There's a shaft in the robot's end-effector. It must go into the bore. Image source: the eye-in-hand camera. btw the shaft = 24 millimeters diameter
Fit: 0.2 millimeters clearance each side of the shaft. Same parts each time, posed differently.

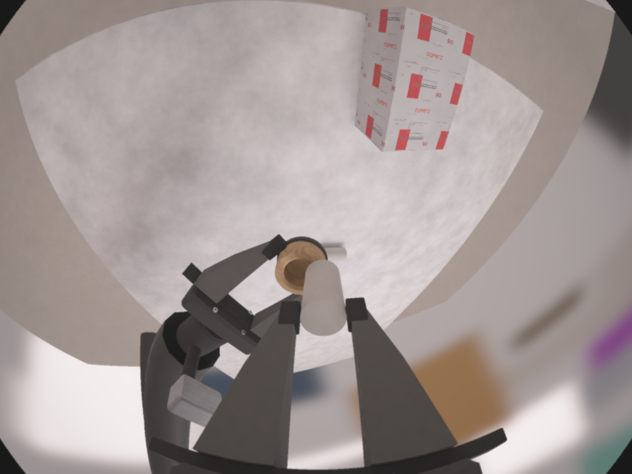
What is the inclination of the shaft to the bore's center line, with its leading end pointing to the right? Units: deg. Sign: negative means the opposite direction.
1
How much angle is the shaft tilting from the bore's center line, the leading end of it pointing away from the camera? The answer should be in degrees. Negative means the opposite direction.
7
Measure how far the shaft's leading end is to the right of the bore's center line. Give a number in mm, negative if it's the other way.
16
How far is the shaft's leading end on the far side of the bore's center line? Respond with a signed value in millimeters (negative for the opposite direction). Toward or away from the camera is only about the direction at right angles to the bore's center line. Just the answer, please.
-2
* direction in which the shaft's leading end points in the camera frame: [0.02, -0.31, 0.95]
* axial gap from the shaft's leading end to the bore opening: 2 mm

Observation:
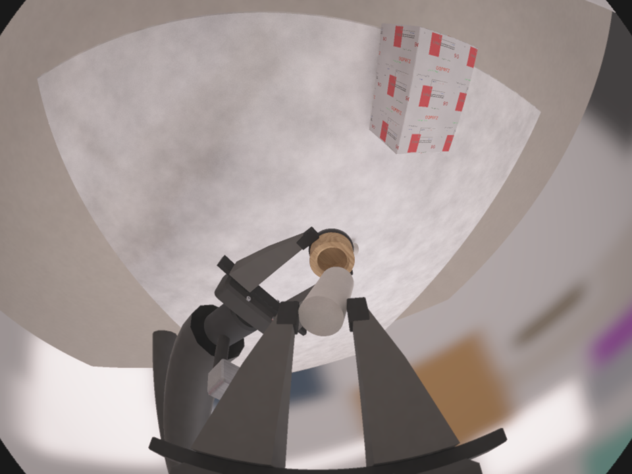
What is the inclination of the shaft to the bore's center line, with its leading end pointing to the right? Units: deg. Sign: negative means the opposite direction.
12
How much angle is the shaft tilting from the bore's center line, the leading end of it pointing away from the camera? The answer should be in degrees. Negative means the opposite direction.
17
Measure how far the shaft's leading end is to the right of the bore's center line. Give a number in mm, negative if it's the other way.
2
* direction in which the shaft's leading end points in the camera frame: [0.25, -0.17, 0.95]
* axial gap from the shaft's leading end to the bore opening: 29 mm

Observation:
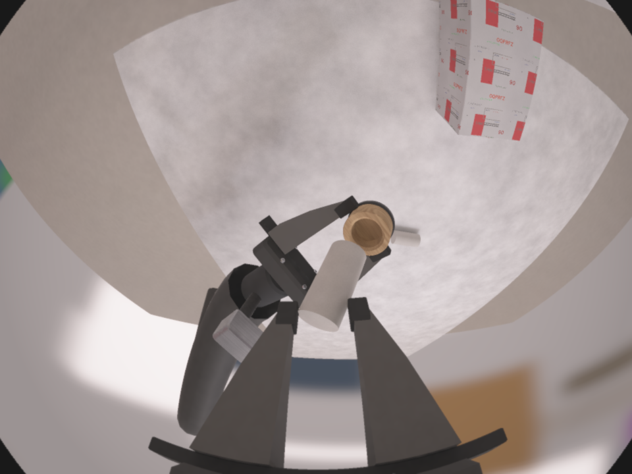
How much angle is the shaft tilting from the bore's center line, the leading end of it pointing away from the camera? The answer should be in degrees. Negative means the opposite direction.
-20
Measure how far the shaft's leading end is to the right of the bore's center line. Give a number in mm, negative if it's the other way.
-5
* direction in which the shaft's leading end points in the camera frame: [0.40, -0.70, 0.59]
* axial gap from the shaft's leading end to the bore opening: 32 mm

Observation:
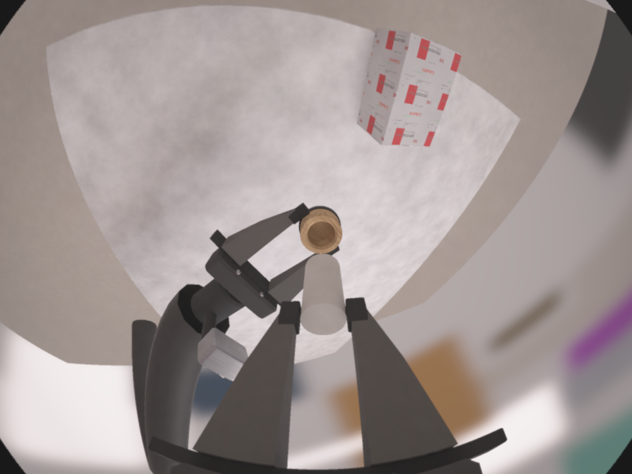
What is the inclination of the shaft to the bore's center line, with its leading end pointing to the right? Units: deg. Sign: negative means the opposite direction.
4
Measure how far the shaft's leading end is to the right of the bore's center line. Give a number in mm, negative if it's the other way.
-3
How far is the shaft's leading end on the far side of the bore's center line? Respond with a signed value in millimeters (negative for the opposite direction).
3
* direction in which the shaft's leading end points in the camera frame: [0.02, -0.43, 0.90]
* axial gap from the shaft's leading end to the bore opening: 48 mm

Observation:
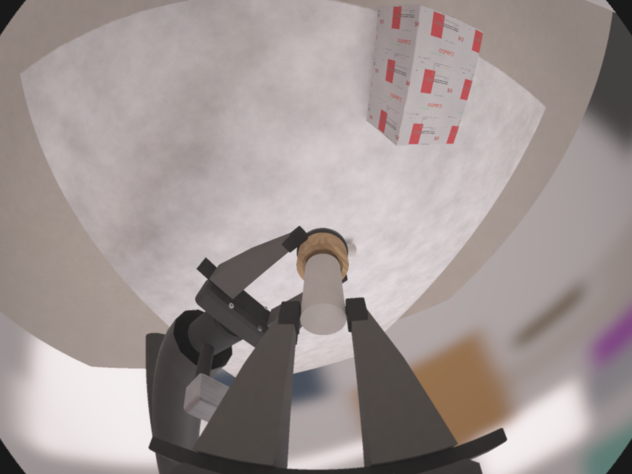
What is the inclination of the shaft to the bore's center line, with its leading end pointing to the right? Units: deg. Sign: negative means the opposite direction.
0
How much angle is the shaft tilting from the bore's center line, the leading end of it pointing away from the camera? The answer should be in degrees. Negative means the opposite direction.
0
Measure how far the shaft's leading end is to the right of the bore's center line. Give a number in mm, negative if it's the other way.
0
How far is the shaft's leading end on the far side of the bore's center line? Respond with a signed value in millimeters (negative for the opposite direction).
0
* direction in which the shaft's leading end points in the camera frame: [0.02, -0.43, 0.90]
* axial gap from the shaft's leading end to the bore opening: 3 mm

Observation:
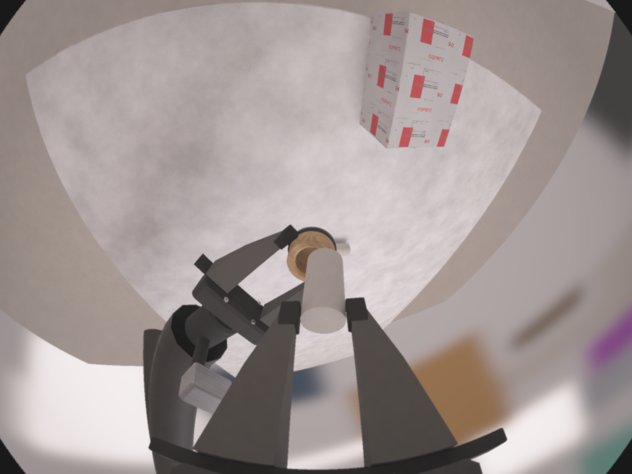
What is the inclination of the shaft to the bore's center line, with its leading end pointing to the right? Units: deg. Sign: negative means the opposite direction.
2
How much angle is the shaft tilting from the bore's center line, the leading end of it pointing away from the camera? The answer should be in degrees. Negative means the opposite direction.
-8
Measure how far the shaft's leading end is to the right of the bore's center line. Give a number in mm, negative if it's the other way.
10
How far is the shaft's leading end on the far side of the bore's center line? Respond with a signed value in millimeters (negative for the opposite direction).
-9
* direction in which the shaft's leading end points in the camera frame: [0.05, -0.54, 0.84]
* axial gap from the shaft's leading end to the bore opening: 13 mm

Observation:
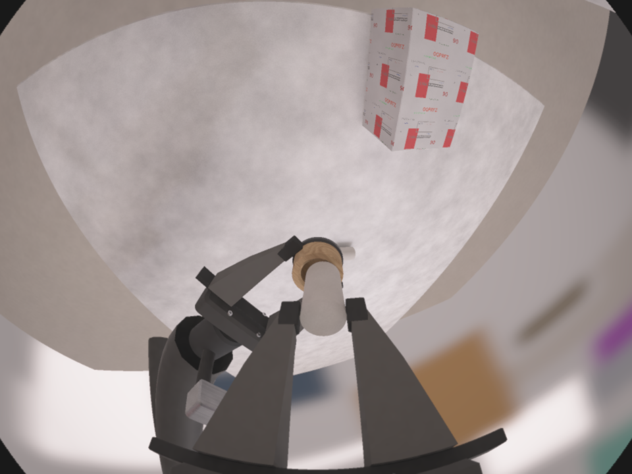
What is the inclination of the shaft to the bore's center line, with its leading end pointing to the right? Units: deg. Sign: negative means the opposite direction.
0
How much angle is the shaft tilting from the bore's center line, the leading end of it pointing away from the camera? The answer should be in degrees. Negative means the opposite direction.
10
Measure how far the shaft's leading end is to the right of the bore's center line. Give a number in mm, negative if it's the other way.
4
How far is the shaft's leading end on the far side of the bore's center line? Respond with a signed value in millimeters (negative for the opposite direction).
0
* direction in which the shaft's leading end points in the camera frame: [0.02, -0.27, 0.96]
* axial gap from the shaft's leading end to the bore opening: 3 mm

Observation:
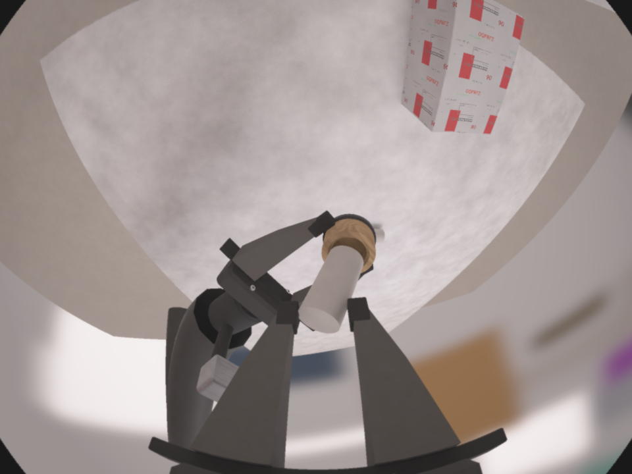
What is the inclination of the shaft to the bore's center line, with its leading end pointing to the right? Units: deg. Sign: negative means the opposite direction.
14
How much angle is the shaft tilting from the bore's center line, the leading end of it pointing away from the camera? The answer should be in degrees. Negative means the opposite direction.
-9
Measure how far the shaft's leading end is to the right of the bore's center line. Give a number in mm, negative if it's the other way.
-2
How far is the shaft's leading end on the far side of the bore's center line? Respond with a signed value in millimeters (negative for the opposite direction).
1
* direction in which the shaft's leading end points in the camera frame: [0.38, -0.59, 0.71]
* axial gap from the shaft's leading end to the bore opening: 4 mm
